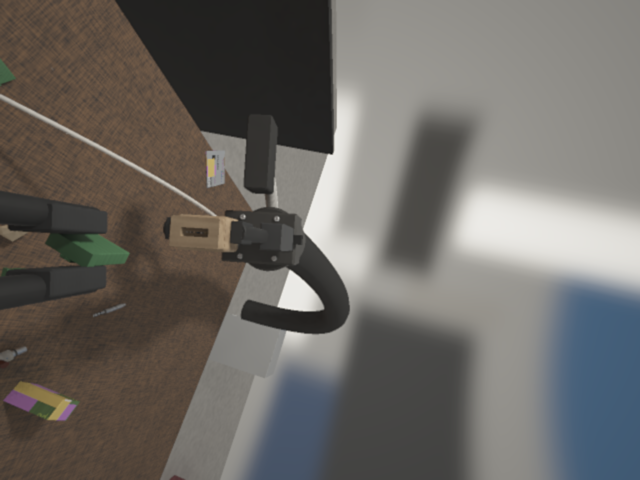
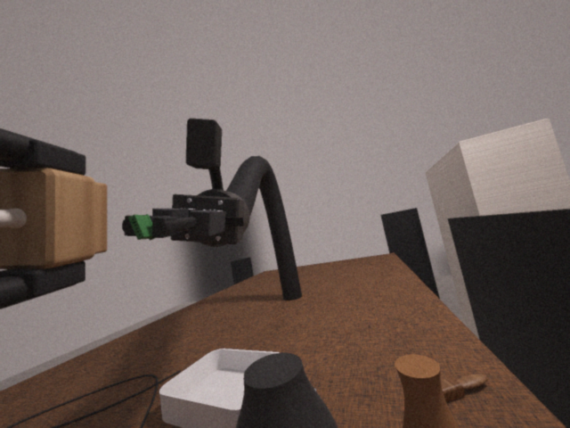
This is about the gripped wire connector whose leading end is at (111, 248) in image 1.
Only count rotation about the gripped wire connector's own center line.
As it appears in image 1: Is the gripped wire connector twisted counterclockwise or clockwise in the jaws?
Clockwise

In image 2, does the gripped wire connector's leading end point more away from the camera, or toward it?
Toward

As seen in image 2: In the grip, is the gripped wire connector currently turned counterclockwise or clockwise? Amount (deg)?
Counterclockwise, 28°
